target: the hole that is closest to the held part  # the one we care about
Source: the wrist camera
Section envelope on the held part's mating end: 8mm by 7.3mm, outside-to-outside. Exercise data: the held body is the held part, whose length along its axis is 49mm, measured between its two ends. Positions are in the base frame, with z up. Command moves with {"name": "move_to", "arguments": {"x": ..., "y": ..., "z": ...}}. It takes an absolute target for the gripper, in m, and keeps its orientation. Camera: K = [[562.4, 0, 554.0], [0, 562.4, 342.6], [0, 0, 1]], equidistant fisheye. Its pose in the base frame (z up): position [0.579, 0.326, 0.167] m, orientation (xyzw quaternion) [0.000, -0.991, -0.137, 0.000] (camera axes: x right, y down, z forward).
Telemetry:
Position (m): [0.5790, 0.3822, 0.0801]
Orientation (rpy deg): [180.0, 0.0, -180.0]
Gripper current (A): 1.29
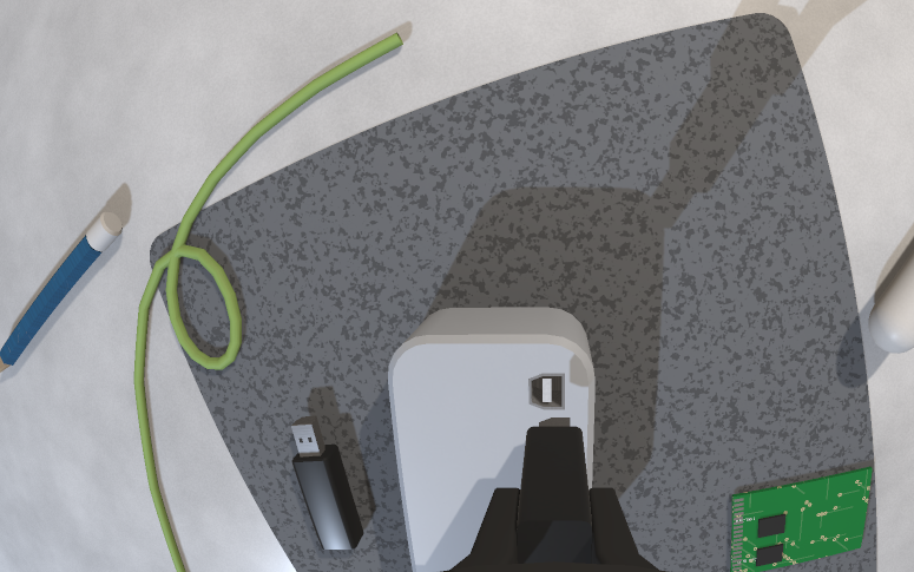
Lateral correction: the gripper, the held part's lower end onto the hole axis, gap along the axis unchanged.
{"name": "move_to", "arguments": {"x": 0.5810, "y": 0.3757, "z": 0.0801}}
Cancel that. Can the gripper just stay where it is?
{"name": "move_to", "arguments": {"x": 0.5790, "y": 0.3822, "z": 0.0801}}
